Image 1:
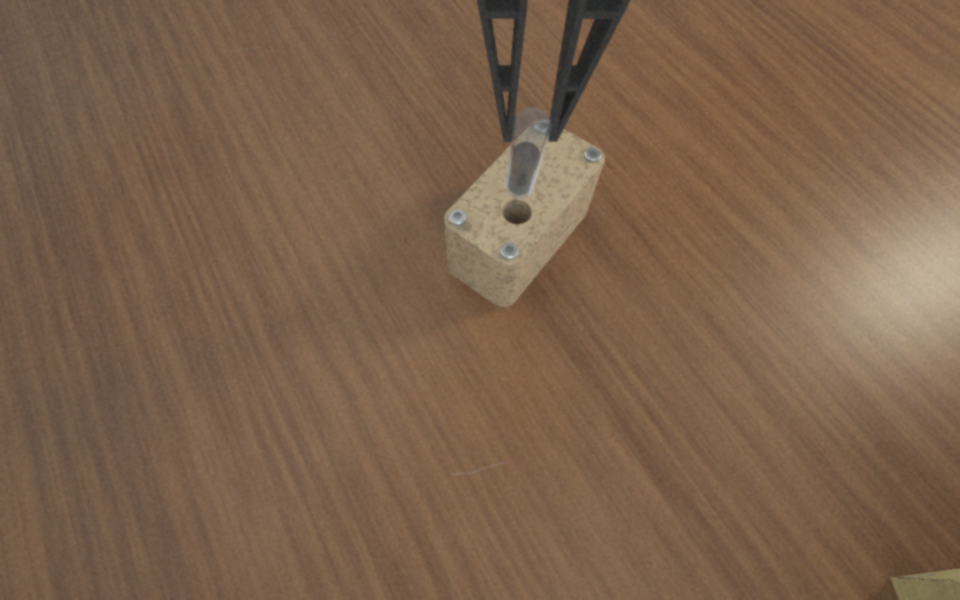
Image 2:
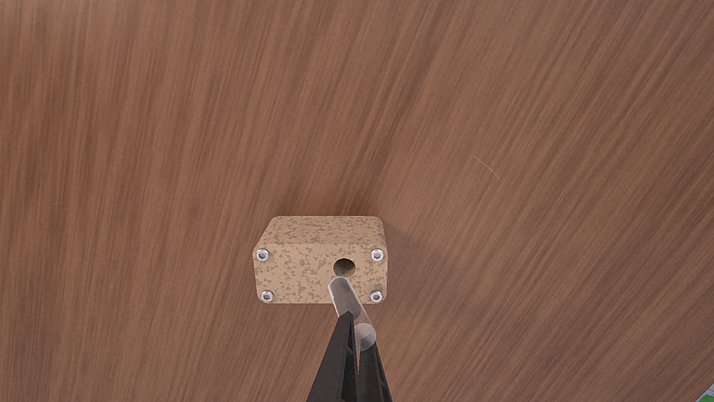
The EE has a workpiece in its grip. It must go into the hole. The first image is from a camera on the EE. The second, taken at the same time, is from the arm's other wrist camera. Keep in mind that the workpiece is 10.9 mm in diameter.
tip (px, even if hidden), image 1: (519, 185)
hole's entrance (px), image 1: (517, 211)
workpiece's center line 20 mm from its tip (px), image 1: (524, 162)
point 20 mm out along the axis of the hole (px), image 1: (521, 179)
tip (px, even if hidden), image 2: (338, 285)
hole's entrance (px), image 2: (344, 268)
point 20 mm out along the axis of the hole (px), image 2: (342, 290)
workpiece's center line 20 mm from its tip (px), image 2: (347, 304)
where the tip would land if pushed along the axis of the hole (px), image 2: (340, 271)
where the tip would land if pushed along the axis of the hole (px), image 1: (516, 205)
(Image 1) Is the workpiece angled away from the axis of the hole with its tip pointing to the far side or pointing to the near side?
far side
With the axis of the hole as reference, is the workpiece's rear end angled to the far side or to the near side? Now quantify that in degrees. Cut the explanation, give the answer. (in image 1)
16° to the near side
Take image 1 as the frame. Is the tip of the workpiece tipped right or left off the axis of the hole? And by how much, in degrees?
2° left
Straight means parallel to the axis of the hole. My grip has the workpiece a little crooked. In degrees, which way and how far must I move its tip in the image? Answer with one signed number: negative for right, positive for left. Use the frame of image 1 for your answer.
-2°
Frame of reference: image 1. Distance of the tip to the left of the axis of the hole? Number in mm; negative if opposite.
0.5
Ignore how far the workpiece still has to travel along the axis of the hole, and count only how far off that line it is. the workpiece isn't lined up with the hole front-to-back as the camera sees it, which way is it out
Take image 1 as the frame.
back, away from the camera
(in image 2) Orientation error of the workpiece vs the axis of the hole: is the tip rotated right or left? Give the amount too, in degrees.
13° left
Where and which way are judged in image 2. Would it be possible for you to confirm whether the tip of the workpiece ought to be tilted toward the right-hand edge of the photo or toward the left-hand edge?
It ought to be tilted toward the right-hand edge.
